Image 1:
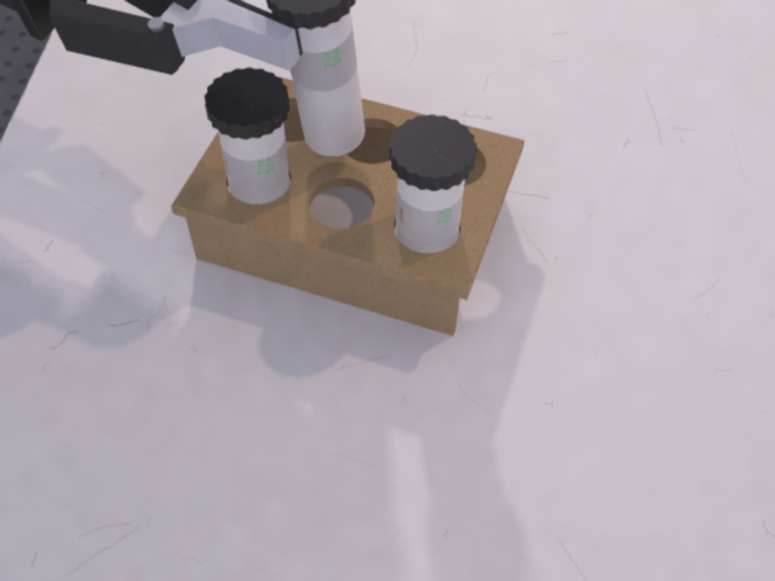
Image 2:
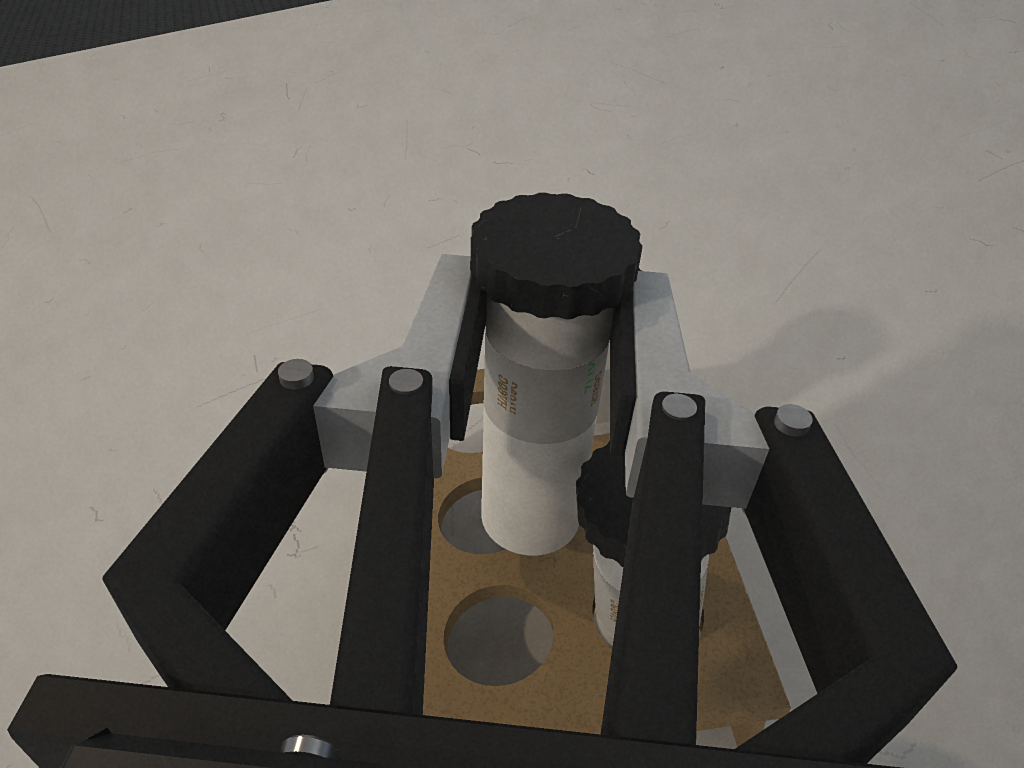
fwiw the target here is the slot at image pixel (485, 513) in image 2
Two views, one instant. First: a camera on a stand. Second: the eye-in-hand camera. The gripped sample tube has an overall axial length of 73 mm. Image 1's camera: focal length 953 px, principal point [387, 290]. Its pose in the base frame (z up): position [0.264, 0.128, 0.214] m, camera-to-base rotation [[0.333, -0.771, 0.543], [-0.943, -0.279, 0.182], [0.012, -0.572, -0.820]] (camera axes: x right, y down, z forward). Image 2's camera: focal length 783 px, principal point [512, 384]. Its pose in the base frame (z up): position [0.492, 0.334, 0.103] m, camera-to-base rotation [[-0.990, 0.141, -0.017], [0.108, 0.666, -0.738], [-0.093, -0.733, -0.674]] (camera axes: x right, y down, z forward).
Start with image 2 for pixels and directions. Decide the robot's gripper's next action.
Tilt the gripped sample tube's top 8 degrees left, pivoting on its leading end. Shift the gripped sample tube 10.2 mm left and 11.0 mm farther from the camera. Then guide it straight in.
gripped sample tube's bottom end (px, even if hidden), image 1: [334, 133]
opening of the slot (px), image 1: [372, 140]
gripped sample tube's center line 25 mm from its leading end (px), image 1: [327, 87]
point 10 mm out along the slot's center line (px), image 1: [372, 121]
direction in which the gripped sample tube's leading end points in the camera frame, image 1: [0.05, 0.47, 0.88]
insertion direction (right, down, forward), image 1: [-0.01, 0.57, 0.82]
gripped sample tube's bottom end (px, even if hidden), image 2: [530, 516]
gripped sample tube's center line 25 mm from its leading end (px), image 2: [537, 440]
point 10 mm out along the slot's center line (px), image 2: [480, 487]
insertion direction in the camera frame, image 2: [0.09, 0.73, 0.67]
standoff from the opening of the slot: 10.2 mm
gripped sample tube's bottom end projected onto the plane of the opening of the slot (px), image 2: [533, 543]
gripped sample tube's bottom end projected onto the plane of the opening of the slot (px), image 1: [335, 152]
